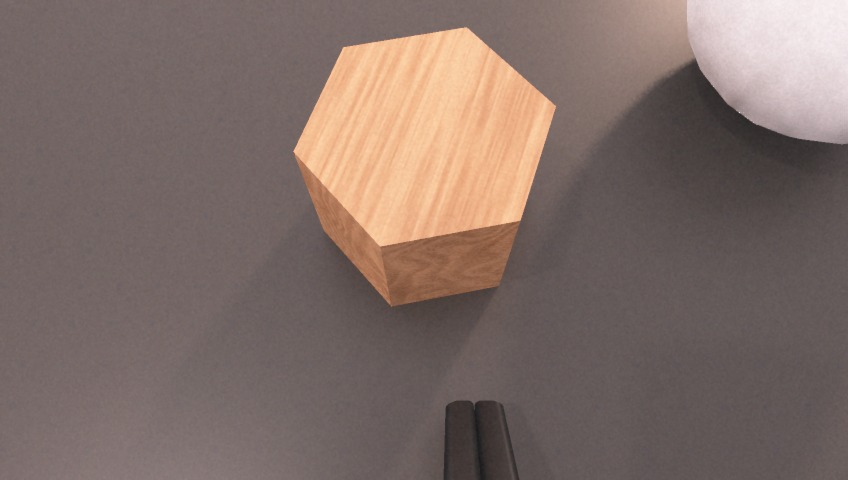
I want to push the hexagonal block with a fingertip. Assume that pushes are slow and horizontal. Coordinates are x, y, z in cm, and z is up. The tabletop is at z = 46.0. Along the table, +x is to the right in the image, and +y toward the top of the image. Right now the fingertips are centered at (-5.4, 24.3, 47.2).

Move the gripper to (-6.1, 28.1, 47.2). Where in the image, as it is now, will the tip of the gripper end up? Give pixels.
(437, 245)

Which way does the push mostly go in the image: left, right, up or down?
up

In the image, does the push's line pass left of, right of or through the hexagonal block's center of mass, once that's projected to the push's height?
Through it

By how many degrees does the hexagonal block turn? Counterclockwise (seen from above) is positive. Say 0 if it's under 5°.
0

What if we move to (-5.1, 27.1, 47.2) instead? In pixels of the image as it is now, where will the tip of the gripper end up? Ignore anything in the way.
(479, 288)

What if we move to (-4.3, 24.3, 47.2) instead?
(523, 409)

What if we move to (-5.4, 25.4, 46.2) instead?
(469, 367)

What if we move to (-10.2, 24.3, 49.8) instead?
(213, 390)
